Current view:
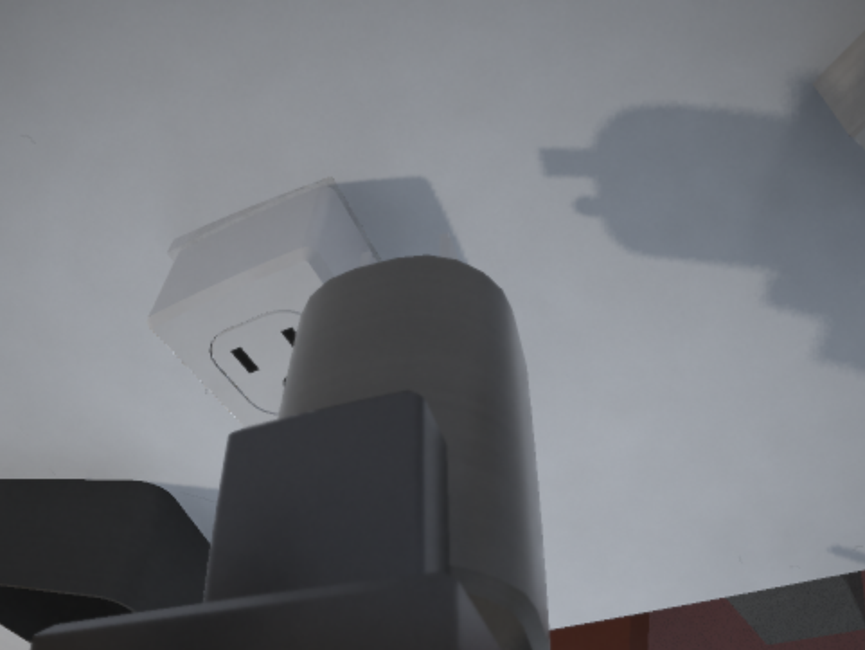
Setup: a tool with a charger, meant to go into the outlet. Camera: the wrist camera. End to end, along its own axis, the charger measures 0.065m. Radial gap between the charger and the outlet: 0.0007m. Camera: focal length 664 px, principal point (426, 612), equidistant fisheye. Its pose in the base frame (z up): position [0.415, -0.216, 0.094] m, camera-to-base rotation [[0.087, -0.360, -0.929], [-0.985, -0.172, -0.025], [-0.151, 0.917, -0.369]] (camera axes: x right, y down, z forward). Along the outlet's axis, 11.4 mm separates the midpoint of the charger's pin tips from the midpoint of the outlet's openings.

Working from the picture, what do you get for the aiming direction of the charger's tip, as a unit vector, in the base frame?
[-0.08, 0.12, -0.99]

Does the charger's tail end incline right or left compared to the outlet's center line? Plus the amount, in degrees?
0°

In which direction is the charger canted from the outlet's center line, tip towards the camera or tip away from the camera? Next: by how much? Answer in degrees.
1° away

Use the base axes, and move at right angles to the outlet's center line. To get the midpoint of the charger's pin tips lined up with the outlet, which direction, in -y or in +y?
+y

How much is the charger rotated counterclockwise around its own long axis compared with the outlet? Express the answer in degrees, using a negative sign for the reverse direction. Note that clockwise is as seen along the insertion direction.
-6

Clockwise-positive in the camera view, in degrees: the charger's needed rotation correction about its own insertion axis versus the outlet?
-6°

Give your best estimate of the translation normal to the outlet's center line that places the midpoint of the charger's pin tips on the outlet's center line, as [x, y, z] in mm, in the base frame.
[-33.3, 26.5, 5.2]

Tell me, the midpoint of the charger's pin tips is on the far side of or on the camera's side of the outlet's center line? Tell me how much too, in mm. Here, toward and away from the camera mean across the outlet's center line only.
36.5 mm to the camera's side

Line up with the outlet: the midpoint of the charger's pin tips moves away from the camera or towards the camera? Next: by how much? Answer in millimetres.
36.5 mm away

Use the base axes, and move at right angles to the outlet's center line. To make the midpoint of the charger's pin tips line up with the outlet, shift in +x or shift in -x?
-x

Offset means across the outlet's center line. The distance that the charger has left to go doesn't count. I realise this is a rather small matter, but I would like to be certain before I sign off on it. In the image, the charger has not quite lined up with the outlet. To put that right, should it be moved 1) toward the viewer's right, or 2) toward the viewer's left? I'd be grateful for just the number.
2

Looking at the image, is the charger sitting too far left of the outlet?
No

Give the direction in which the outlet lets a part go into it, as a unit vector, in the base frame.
[-0.06, 0.12, -0.99]
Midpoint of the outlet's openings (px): (282, 366)
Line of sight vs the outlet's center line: 45°
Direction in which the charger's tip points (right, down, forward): [0.02, -0.90, 0.43]
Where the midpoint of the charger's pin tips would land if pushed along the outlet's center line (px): (422, 243)
